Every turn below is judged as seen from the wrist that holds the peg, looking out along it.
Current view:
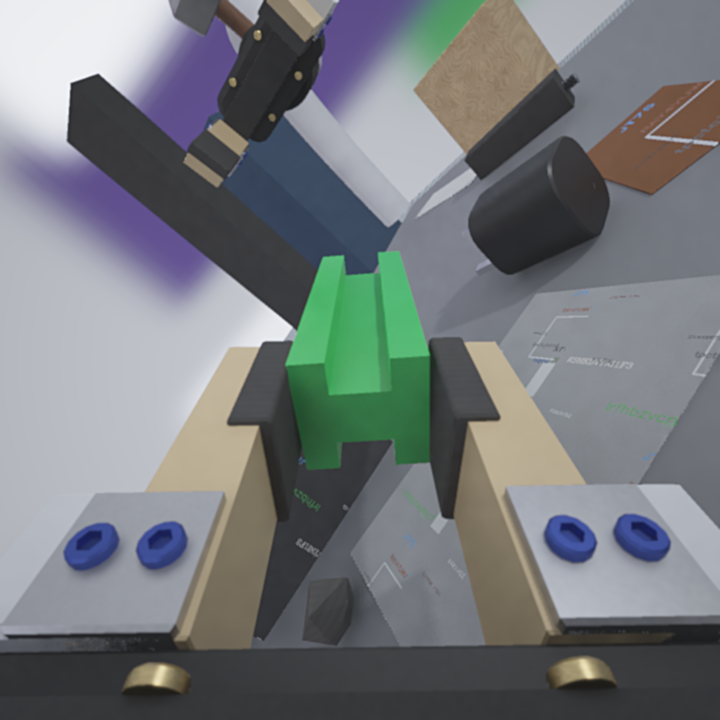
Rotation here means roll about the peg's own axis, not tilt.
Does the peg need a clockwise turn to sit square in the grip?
yes
